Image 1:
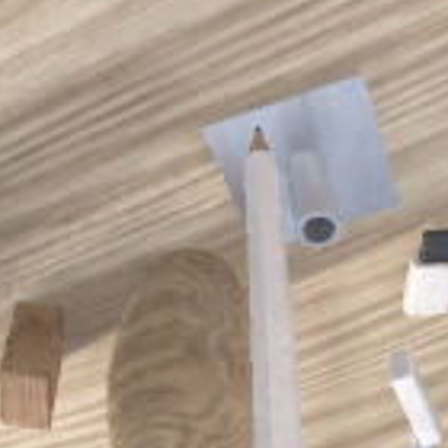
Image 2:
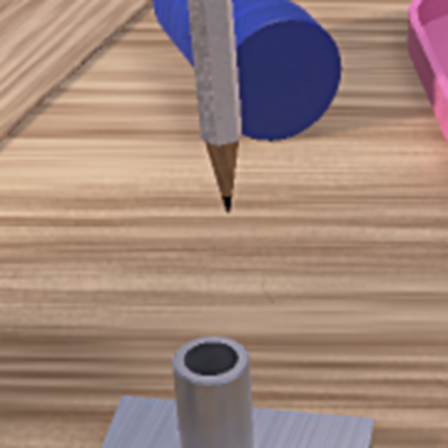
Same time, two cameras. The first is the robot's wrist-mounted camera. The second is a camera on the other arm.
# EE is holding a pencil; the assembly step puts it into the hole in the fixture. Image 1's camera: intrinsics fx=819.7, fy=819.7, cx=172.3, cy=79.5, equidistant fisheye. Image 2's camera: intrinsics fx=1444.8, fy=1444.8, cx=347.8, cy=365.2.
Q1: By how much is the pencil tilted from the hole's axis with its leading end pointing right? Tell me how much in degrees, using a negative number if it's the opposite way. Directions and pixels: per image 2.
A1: +1
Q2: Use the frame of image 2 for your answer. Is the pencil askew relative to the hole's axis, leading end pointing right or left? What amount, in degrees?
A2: 1° right
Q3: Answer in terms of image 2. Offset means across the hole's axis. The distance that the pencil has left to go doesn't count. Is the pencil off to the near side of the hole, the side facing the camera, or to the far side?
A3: far
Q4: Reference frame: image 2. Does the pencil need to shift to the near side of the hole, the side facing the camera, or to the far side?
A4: near
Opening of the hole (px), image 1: [319, 230]
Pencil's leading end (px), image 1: [257, 127]
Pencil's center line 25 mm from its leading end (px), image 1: [261, 181]
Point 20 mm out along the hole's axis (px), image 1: [327, 274]
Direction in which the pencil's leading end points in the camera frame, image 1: [0.05, -0.45, 0.89]
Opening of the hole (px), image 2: [211, 358]
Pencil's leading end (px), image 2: [228, 211]
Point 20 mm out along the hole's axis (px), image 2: [204, 264]
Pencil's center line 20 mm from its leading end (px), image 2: [220, 121]
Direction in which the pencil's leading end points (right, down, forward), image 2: [0.02, 0.78, 0.63]
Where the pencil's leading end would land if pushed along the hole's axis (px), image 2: [229, 228]
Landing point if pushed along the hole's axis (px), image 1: [256, 119]
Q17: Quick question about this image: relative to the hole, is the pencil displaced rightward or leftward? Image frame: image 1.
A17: It's displaced leftward.
